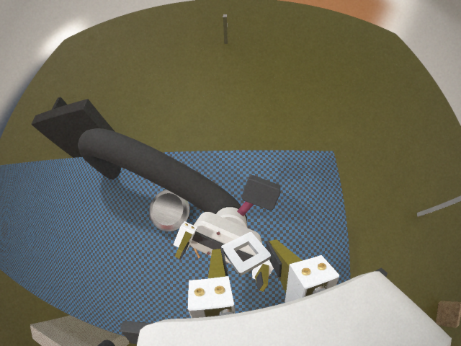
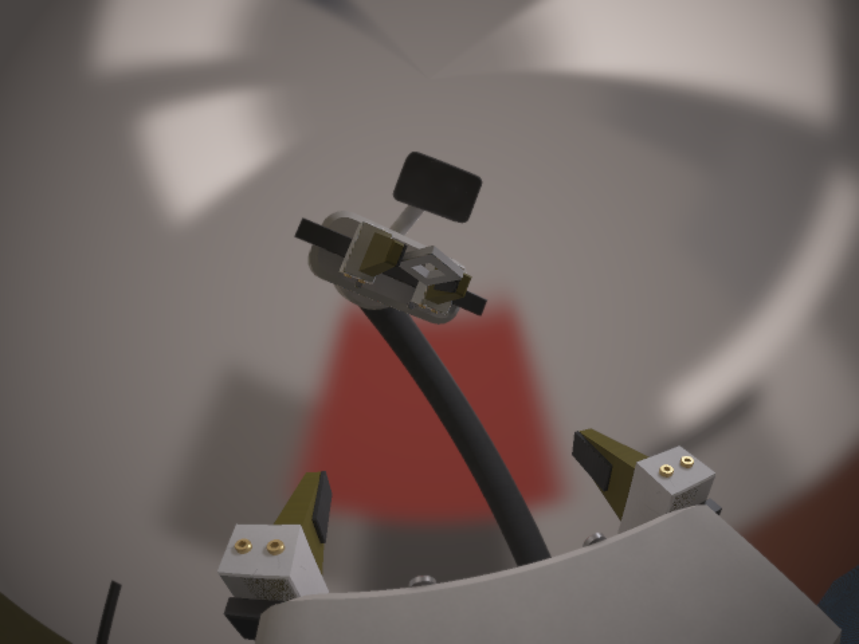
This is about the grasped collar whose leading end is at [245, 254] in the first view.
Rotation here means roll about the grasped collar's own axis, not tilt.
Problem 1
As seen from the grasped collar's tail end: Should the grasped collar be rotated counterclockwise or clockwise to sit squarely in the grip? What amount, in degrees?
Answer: 21 degrees clockwise
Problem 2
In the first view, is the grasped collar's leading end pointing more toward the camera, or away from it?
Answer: Away
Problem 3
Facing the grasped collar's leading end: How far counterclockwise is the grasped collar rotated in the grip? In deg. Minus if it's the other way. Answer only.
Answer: -21
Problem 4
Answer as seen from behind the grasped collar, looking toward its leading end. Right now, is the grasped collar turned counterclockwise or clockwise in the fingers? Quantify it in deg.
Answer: 21 degrees counterclockwise
